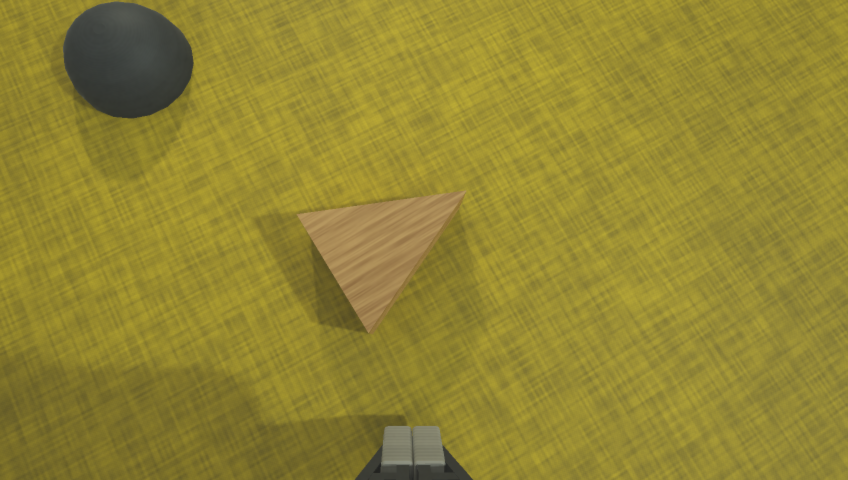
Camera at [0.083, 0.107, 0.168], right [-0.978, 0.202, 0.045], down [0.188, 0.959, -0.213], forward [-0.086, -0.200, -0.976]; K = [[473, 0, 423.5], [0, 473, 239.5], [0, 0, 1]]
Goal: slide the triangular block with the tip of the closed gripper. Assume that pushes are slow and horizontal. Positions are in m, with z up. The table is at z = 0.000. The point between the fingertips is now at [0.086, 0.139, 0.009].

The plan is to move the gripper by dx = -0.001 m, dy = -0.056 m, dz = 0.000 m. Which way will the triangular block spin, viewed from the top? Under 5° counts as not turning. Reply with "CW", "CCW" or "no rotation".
CW

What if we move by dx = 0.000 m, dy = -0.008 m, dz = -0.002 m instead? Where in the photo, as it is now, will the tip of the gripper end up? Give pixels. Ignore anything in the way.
[405, 419]

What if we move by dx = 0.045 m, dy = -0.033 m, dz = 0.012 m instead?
[240, 371]

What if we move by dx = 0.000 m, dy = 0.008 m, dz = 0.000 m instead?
[418, 475]

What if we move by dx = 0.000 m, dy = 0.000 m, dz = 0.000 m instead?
[411, 447]
